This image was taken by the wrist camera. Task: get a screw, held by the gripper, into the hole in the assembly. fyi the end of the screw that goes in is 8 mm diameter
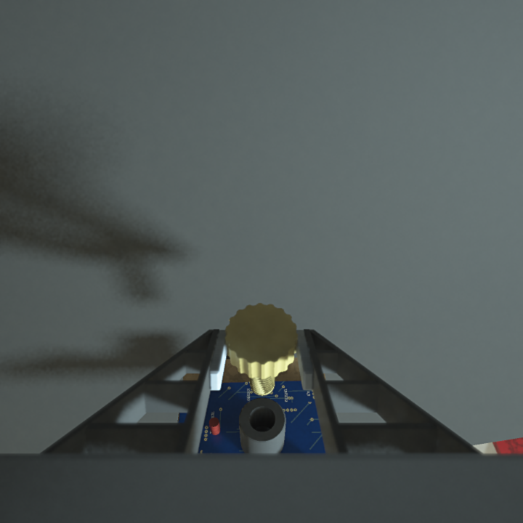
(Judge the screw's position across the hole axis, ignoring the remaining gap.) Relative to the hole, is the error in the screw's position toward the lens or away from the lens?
Away from the lens

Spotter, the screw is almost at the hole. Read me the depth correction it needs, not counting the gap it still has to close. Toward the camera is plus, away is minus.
+3 mm

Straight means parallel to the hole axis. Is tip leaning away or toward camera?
away

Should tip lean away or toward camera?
toward

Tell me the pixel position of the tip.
[262, 384]

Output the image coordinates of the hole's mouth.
[262, 418]

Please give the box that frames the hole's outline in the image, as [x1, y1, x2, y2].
[249, 406, 275, 431]

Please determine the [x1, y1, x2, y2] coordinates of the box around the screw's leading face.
[250, 373, 274, 395]

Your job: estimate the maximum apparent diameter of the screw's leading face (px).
24 px

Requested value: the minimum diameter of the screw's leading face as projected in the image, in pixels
22 px

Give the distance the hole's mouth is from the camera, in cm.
14.9 cm

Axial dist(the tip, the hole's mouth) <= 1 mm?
no

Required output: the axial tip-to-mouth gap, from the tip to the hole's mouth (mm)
18 mm

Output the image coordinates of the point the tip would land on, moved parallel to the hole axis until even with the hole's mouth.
[262, 411]
